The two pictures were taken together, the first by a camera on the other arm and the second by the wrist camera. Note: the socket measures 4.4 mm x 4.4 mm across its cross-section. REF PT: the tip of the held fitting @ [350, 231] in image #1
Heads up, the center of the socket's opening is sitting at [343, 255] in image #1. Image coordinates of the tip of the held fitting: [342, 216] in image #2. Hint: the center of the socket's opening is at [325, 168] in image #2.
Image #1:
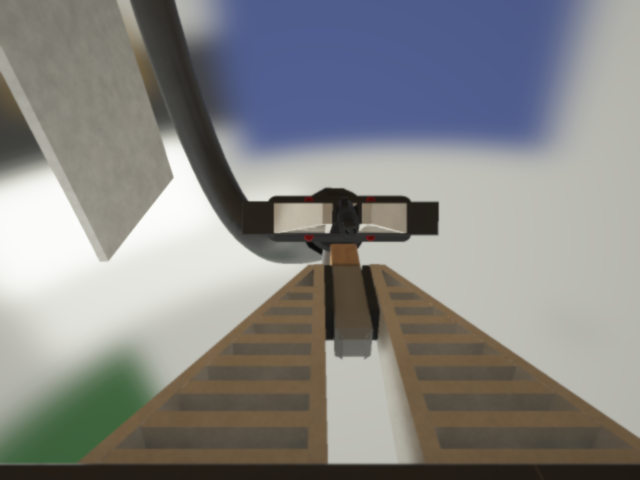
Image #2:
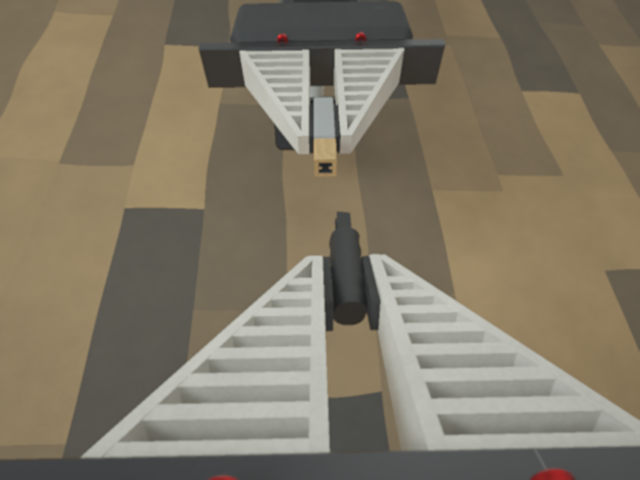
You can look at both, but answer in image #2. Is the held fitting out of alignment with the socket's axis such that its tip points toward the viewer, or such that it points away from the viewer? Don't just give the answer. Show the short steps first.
If it were straight, the held fitting would be seen about 48° from end-on
It's seen about 40° from end-on
Its back end leans 48 - 40 = 8° toward the viewer, so its tip points away from the viewer
So: Away
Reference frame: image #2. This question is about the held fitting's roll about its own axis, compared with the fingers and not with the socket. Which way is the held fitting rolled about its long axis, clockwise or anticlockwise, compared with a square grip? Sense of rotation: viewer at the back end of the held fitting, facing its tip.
Clockwise
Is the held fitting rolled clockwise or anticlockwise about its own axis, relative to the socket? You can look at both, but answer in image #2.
Clockwise
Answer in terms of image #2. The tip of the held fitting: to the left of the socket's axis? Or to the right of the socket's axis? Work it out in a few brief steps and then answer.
Tip at [342, 216], socket at [325, 168]
Gap along the axis ≈ 25.6 mm
Pushed straight in, it lands at [338, 158]
Its miss has a component of 13.3 px to the right
Scale that way ≈ 3.02 px/mm
Offset = 13.3 / 3.02 = 4.4 mm
So: Right
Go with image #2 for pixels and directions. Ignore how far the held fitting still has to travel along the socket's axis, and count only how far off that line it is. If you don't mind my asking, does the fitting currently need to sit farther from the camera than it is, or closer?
farther
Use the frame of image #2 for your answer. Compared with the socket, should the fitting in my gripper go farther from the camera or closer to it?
It should go farther from the camera.
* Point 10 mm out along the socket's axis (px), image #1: [341, 240]
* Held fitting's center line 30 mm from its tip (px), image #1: [345, 211]
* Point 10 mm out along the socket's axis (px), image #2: [326, 188]
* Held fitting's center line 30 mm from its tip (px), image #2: [349, 301]
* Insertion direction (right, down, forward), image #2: [-0.01, -0.79, 0.62]
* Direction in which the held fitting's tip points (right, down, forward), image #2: [-0.01, -0.69, 0.72]
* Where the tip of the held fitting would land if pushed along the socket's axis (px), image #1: [357, 268]
